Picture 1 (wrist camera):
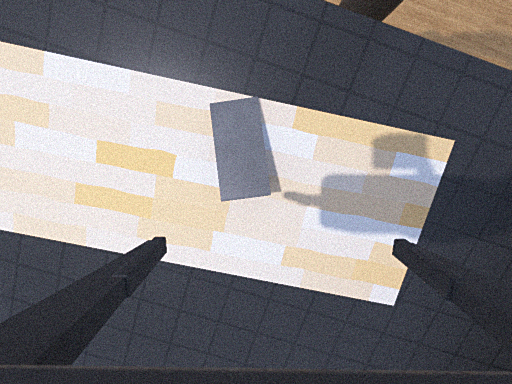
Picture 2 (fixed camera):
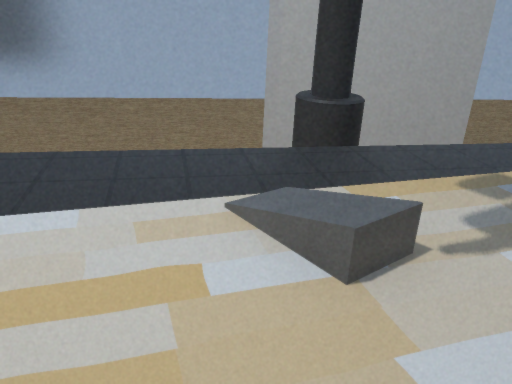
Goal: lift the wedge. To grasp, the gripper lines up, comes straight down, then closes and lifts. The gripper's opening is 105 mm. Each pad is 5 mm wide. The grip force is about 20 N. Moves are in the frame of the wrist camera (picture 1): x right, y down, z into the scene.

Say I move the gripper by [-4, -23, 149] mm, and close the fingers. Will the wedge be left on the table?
Yes

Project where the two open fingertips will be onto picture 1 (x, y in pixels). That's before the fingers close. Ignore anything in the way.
[214, 193] and [310, 193]

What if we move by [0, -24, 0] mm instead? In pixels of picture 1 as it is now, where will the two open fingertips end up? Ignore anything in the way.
[166, 194] and [392, 195]

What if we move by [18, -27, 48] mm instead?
[220, 187] and [377, 189]

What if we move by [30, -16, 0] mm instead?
[230, 210] and [456, 211]

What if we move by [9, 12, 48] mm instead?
[206, 247] and [364, 248]

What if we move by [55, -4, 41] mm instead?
[276, 223] and [441, 224]

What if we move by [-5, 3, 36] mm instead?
[180, 236] and [351, 237]

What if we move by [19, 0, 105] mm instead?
[231, 219] and [347, 220]
